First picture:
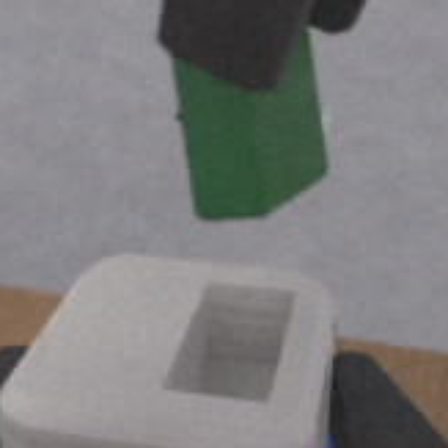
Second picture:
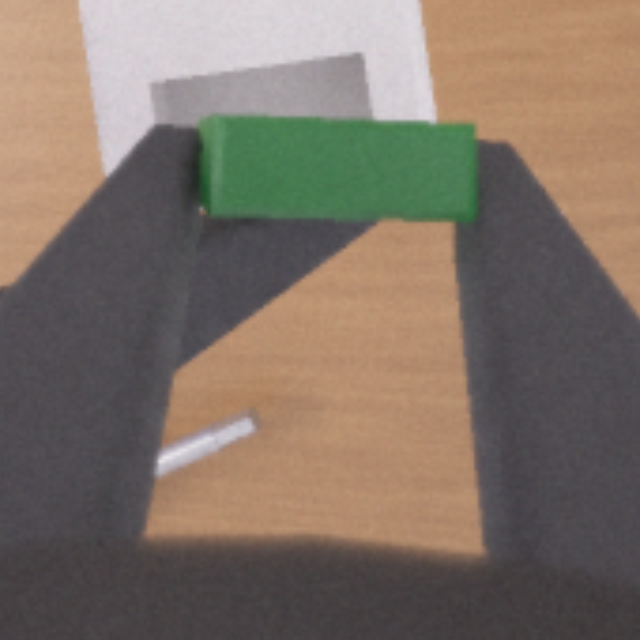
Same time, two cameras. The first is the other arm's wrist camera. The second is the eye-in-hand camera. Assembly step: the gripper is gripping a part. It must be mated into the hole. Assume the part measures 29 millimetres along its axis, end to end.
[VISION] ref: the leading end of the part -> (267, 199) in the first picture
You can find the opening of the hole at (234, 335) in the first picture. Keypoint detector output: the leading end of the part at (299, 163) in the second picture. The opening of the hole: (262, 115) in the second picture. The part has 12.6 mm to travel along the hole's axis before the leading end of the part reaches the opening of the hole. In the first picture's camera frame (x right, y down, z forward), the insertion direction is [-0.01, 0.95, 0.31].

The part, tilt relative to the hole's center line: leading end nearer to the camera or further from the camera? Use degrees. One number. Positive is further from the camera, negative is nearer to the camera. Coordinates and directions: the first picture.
-12
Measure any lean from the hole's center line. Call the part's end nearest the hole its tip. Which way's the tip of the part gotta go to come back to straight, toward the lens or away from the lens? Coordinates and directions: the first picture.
Away
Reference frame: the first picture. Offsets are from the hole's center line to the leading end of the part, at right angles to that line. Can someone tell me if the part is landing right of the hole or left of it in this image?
It's landing right of it.
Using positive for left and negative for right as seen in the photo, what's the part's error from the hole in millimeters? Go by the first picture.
-3 mm
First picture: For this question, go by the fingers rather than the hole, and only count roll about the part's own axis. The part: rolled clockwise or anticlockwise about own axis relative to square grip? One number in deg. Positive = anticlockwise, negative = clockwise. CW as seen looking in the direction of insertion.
+1
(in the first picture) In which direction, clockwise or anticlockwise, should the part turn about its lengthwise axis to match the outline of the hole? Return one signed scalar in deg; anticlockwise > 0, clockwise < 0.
+11
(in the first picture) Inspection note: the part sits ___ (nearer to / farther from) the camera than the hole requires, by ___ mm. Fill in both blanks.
Farther from, 3 mm
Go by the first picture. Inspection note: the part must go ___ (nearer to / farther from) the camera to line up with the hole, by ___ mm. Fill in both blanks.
Nearer to, 3 mm
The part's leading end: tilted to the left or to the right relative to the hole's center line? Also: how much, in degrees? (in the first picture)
10 degrees right
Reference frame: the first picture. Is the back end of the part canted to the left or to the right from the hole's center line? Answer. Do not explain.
left
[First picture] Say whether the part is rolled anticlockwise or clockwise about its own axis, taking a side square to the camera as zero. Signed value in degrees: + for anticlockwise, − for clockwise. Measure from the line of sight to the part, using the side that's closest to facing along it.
-21
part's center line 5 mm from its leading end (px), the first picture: (259, 146)
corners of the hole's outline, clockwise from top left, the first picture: (208, 281), (297, 291), (268, 403), (160, 388)
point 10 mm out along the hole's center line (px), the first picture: (237, 238)
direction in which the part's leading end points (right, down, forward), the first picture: [0.15, 0.98, 0.09]
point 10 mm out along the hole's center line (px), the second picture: (255, 139)
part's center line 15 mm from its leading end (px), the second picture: (321, 166)
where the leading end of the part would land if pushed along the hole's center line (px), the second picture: (304, 131)
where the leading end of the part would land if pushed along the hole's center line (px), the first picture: (262, 319)
